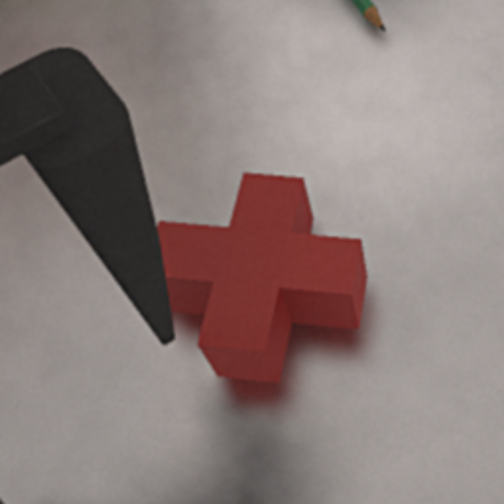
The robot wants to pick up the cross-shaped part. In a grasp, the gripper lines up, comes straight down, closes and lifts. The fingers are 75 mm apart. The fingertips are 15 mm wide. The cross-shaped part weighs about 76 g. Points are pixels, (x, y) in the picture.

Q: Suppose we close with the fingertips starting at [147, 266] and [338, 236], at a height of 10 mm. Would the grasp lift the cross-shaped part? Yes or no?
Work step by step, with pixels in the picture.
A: Way in: clear.
The fingers overlap it by 18 mm from their tips.
Width at the pads: 55 mm
Once gripped, the pads press on it about 15° from head-on.
Weight: about 76 g
Center of mass: [260, 275], 16 mm horizontally from the middle of where it's gripped
The pads can hold that.
Answer: Yes
